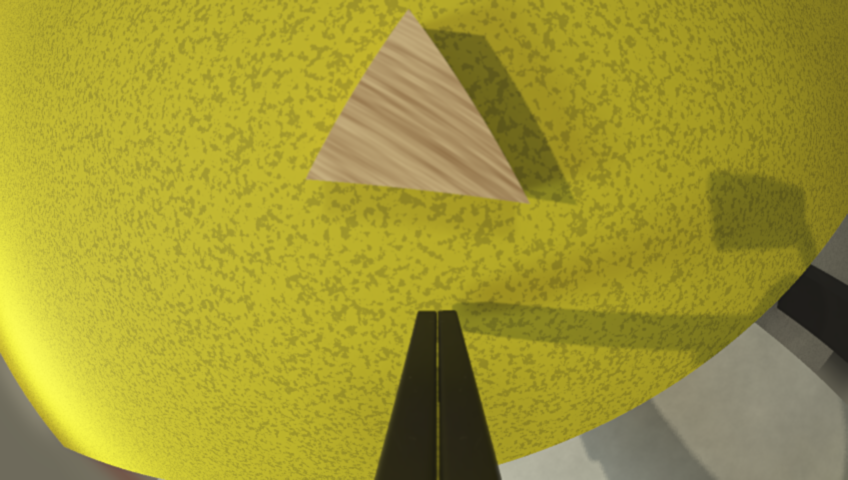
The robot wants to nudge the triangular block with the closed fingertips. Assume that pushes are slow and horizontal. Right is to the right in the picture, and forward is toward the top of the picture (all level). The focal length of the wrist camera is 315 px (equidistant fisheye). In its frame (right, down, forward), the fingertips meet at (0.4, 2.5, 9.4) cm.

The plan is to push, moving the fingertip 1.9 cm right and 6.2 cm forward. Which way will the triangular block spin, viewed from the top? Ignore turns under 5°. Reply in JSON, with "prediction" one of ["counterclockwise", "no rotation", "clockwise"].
{"prediction": "counterclockwise"}
